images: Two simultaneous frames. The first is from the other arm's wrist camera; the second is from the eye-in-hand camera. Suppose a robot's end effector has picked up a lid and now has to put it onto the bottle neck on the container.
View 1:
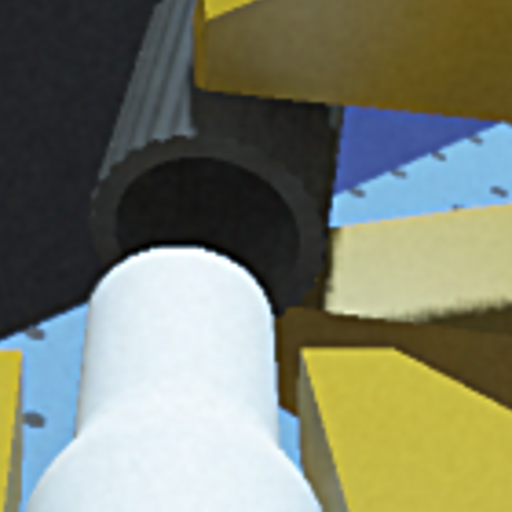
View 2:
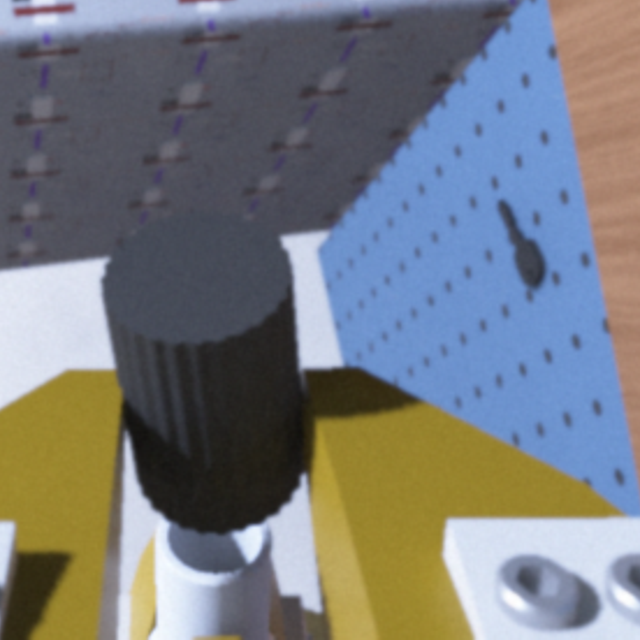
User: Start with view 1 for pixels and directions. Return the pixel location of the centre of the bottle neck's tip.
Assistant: (179, 327)
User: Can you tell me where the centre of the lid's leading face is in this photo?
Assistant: (206, 234)
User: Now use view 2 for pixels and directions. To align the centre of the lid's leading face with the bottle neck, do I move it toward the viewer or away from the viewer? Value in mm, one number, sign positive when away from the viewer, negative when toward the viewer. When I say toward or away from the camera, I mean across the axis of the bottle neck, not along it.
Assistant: 2
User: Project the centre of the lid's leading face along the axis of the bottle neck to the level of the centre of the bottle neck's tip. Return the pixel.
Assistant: (219, 549)
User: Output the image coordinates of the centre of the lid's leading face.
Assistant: (220, 459)
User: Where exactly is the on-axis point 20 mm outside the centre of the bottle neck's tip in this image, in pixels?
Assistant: (215, 407)
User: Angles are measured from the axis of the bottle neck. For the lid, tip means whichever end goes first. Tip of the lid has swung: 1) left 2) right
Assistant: 2
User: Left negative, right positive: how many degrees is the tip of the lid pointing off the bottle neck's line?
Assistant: 6°
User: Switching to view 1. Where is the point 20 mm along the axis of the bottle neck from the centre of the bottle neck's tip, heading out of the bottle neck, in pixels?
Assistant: (182, 191)
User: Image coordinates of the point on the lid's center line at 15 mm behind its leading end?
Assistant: (229, 133)
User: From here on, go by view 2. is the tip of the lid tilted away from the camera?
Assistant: yes
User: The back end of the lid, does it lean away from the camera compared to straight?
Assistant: No
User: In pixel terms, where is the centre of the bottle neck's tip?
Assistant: (214, 536)
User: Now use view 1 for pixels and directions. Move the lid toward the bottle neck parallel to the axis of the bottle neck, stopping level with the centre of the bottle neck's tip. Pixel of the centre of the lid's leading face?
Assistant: (206, 333)
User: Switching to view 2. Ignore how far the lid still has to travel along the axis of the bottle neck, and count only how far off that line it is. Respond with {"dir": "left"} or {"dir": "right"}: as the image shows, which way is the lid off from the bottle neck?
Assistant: {"dir": "right"}
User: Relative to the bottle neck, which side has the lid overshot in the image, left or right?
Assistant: Right
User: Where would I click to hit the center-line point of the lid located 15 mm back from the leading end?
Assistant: (208, 369)
